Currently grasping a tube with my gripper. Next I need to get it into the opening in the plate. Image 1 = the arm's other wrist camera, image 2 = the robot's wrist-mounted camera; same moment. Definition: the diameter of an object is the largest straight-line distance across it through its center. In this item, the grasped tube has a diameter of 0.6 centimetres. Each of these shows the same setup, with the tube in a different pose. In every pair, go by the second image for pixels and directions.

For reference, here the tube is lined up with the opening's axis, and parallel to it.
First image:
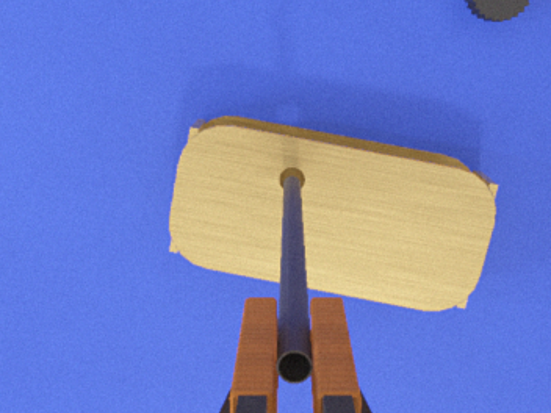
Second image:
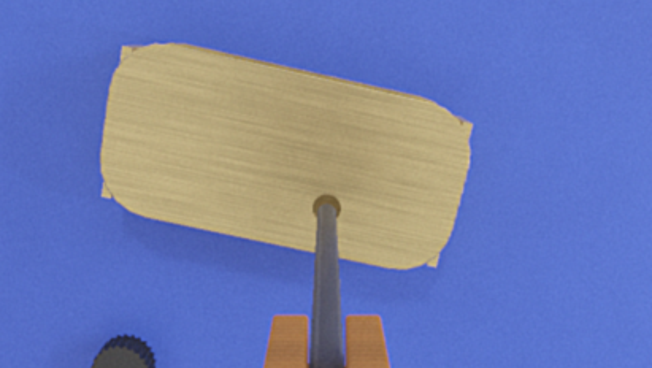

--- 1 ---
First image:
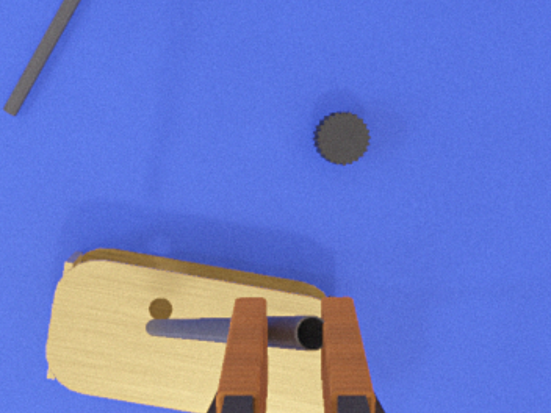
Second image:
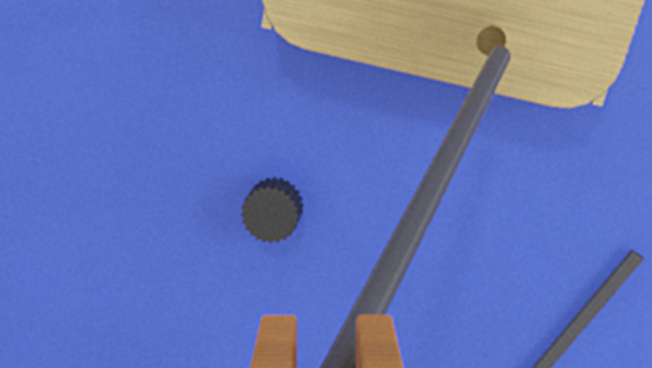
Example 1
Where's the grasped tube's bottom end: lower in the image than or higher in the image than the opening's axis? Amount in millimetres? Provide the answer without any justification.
0.5 mm lower
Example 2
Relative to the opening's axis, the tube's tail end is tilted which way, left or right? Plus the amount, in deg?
13° left
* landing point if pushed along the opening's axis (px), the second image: (494, 43)
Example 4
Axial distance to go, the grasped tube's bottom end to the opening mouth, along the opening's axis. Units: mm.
Can't tell exactly from this far: roughly 13 to 46 mm. A closer look would settle it.
